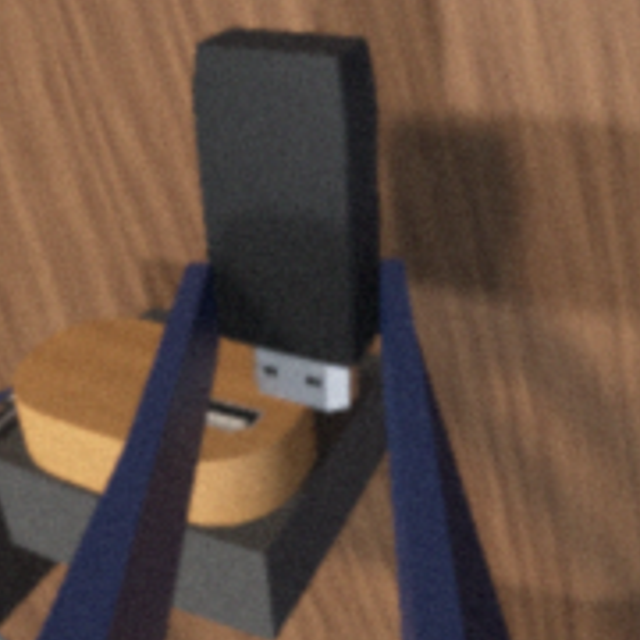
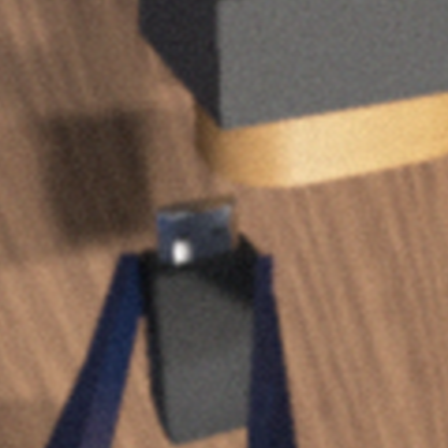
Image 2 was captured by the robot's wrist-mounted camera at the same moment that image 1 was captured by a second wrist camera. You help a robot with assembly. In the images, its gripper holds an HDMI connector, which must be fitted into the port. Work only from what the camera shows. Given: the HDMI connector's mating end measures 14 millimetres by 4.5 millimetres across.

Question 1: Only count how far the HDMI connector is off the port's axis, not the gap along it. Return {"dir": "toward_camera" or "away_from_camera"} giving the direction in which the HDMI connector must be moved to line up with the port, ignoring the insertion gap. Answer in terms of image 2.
{"dir": "away_from_camera"}
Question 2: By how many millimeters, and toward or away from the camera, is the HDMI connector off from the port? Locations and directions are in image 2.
4.0 mm toward the camera.
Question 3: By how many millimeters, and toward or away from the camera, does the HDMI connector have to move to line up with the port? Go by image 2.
4.0 mm away from the camera.
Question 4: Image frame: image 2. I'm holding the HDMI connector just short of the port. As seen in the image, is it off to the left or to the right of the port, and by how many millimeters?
To the left, 13.7 mm
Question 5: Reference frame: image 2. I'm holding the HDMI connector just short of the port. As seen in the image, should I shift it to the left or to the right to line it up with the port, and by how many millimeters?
To the right, 13.7 mm
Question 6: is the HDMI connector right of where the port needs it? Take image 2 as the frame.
no
